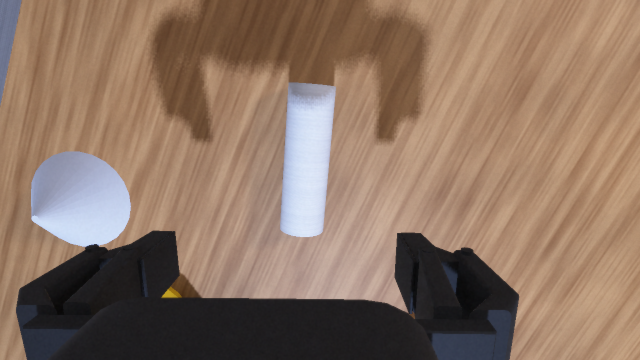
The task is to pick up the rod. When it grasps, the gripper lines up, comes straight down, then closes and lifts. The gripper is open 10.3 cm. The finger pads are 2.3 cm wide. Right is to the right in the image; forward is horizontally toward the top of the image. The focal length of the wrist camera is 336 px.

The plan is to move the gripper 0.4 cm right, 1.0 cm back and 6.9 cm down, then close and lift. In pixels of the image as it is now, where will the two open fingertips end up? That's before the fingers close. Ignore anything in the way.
(228, 222) and (379, 223)

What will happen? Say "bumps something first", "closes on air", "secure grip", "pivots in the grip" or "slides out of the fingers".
secure grip

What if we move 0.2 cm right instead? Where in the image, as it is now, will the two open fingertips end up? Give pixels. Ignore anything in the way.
(182, 253) and (399, 255)
